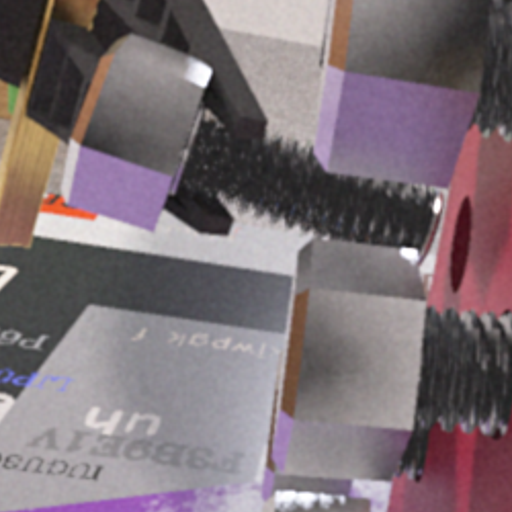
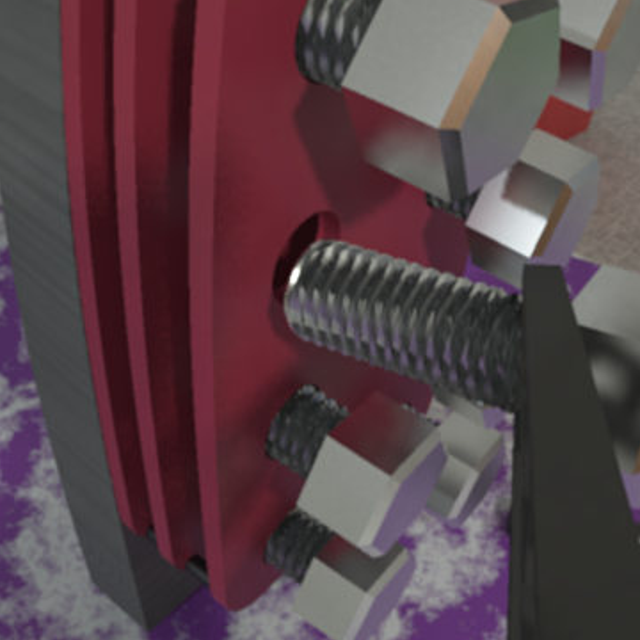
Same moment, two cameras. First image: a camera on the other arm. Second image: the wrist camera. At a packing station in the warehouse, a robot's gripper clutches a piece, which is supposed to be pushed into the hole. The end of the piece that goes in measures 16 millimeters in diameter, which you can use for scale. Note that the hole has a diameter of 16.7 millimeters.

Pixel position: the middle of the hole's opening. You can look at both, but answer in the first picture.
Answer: x=460, y=244
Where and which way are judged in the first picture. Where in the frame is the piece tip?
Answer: x=426, y=230
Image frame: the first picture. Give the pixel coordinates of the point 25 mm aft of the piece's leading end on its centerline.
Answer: x=286, y=182
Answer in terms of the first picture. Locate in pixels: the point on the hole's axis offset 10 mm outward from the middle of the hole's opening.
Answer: x=401, y=236
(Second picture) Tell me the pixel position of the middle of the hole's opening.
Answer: x=307, y=258
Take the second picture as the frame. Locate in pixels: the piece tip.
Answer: x=315, y=287
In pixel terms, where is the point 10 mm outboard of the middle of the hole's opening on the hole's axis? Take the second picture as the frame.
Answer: x=357, y=287
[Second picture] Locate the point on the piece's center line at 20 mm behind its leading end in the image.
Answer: x=428, y=325
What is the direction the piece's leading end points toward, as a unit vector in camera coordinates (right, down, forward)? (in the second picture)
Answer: [-0.89, -0.26, 0.38]
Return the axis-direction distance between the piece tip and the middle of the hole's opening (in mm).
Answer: 5.5
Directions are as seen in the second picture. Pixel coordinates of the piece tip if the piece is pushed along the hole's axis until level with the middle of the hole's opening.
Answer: x=288, y=271
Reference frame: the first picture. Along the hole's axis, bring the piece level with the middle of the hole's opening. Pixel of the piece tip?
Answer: x=457, y=234
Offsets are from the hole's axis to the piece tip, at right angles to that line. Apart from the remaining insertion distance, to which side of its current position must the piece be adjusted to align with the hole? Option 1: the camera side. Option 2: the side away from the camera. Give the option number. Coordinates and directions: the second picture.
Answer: 2
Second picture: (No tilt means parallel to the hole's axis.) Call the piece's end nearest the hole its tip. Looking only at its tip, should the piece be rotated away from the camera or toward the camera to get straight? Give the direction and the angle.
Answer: Toward the camera, 8°
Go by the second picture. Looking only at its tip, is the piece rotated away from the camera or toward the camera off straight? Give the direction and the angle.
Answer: Away from the camera, 8°
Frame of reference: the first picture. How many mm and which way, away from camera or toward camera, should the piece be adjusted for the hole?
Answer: 4.3 mm toward the camera.
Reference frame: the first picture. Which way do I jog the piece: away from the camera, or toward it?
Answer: toward
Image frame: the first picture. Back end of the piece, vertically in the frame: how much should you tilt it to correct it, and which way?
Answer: 11°, down
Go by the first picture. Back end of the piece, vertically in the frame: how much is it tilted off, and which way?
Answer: 11°, up
